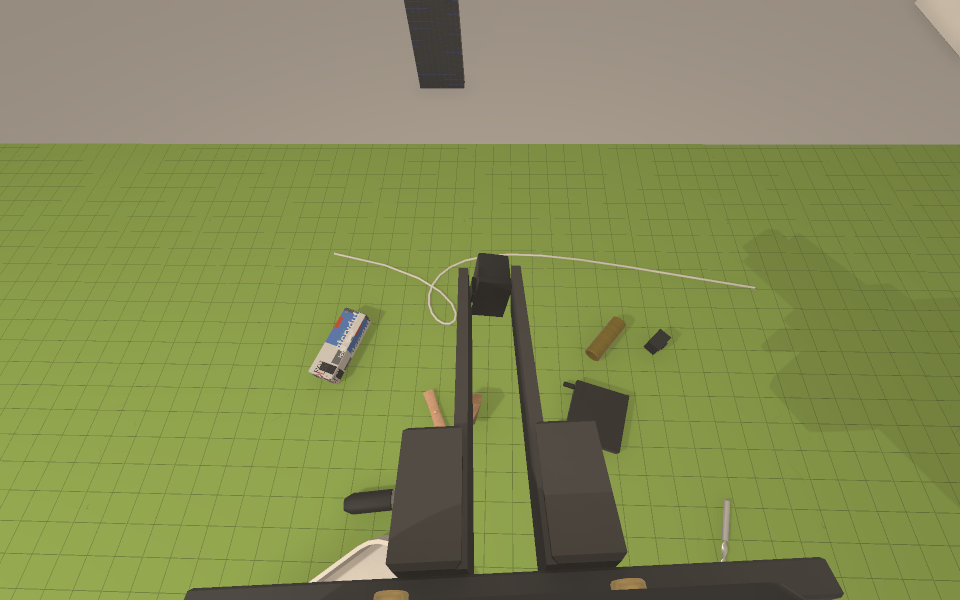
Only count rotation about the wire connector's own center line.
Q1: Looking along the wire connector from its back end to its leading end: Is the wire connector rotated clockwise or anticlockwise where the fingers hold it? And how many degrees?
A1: clockwise, 12°
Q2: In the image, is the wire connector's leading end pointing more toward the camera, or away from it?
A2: away
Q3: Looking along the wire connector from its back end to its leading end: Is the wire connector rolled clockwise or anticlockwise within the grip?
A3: clockwise
